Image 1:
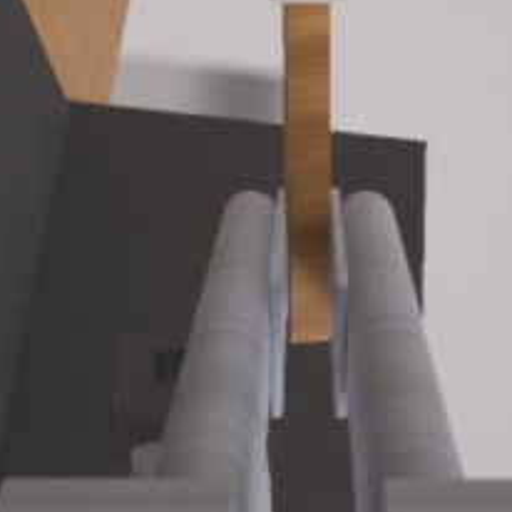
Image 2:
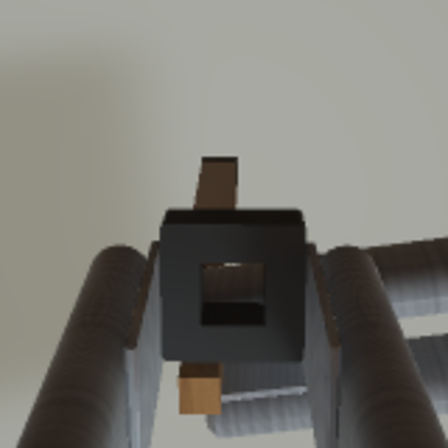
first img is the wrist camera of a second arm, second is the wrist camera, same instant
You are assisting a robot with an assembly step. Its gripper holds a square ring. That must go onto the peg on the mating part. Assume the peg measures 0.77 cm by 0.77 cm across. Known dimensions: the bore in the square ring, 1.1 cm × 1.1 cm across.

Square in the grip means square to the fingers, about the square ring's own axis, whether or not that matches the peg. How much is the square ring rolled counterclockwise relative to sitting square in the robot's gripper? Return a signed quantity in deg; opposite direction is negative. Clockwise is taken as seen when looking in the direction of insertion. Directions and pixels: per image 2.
0
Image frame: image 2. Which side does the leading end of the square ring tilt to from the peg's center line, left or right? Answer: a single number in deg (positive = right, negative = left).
+1
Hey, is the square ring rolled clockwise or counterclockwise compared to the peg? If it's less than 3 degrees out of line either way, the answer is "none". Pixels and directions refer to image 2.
none
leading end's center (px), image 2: (233, 273)
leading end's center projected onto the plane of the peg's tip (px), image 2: (233, 272)
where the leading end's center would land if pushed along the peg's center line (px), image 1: (181, 359)
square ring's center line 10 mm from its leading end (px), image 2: (232, 292)
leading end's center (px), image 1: (181, 363)
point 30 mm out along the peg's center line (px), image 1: (309, 463)
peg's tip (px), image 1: (308, 331)
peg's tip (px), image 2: (199, 396)
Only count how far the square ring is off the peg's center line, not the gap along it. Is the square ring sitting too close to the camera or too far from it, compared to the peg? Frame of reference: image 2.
Too close
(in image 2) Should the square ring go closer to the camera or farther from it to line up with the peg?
Farther
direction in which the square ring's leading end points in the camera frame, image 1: [0.04, -0.97, -0.24]
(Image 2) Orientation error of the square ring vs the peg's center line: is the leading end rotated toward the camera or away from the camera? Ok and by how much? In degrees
away, 2 degrees
